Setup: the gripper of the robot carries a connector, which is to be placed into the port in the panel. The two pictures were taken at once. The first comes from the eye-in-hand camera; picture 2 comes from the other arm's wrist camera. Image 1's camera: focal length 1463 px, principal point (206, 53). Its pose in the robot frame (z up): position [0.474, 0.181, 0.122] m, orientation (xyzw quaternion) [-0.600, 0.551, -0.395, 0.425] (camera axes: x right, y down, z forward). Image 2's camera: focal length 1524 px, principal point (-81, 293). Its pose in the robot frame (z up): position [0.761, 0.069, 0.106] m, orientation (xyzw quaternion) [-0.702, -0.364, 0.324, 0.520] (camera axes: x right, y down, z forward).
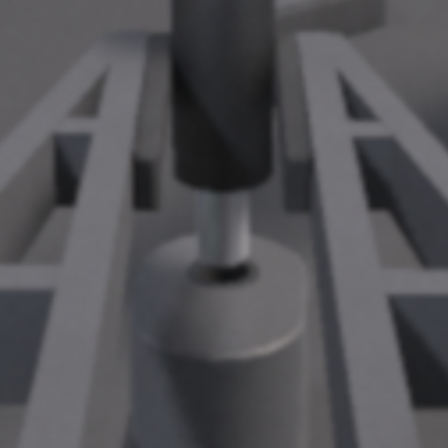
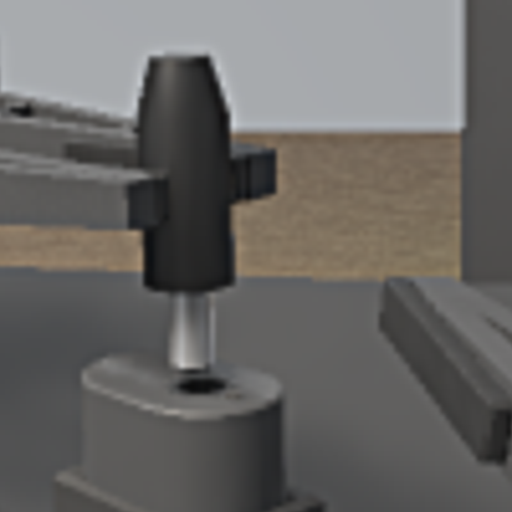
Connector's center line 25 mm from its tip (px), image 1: (222, 50)
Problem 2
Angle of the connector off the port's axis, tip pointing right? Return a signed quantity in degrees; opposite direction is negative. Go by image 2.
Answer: 0.8
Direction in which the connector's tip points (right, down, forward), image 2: [0.09, 0.97, 0.22]
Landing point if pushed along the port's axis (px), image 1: (222, 276)
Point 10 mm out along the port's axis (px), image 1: (224, 190)
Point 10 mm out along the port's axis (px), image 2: (198, 309)
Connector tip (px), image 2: (194, 368)
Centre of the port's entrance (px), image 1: (223, 271)
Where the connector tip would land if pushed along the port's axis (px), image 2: (194, 384)
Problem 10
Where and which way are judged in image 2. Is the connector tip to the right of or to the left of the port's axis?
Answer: Left
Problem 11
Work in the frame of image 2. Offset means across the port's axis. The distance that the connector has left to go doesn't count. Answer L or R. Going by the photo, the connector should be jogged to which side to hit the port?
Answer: R
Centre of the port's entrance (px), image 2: (201, 386)
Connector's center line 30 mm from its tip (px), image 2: (182, 129)
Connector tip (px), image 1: (222, 260)
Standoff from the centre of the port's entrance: 0.002 m
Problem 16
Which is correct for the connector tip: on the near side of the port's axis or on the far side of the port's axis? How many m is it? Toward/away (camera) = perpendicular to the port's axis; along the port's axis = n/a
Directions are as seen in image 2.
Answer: Far side, 0.001 m
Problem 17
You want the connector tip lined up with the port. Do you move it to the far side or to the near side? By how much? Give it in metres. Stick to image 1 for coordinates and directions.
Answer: Far side, 0.001 m
